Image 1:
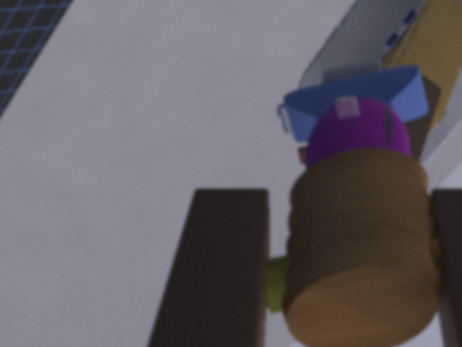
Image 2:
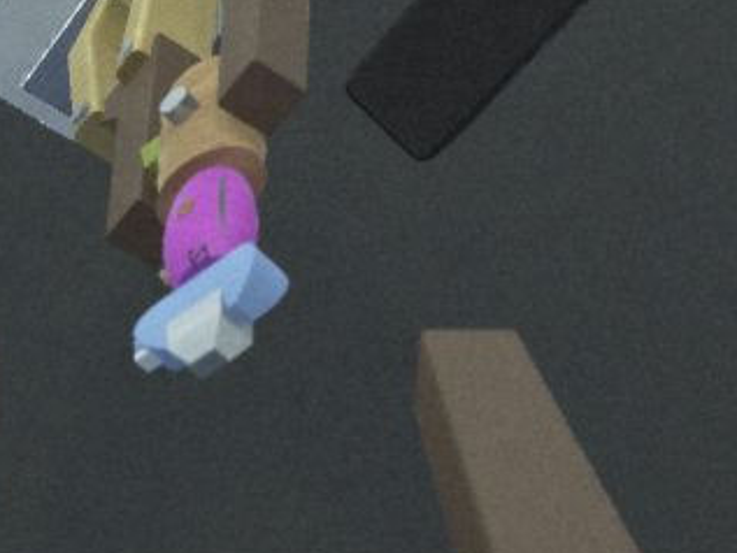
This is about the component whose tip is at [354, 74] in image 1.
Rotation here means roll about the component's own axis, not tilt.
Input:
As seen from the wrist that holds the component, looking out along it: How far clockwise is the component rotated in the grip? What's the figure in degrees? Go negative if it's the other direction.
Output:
-14

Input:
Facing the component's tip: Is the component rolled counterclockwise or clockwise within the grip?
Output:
Clockwise

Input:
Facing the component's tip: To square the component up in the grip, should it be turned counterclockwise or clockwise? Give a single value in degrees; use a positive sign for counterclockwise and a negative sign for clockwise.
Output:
14

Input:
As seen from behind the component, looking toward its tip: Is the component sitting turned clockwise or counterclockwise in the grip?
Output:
Counterclockwise
